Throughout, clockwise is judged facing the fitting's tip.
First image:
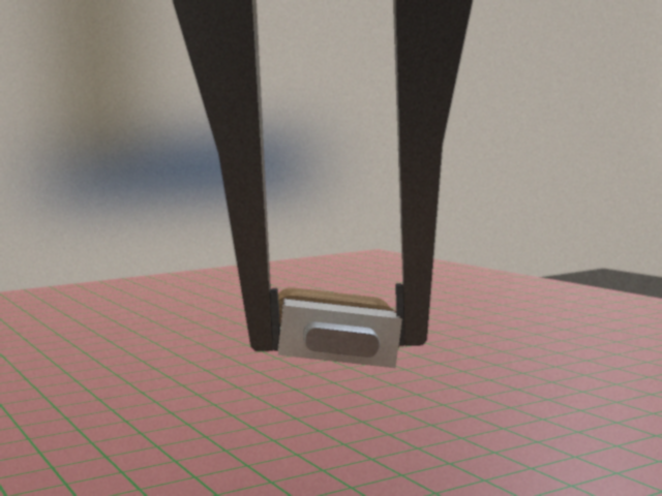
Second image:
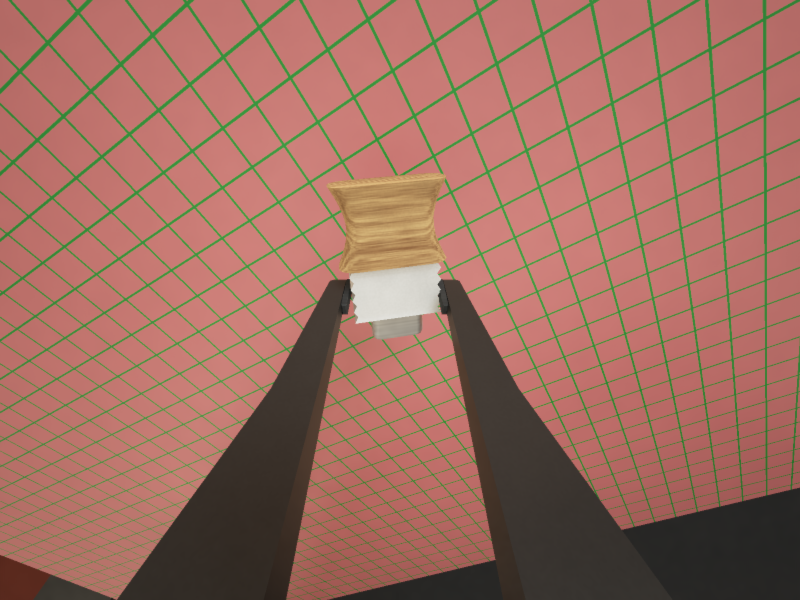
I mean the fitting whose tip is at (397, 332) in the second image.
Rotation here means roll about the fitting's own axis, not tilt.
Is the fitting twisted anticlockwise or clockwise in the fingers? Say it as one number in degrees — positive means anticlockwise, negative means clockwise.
-9.1
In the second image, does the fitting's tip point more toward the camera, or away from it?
away
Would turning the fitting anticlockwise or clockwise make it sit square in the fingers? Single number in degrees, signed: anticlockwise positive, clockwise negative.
9.1
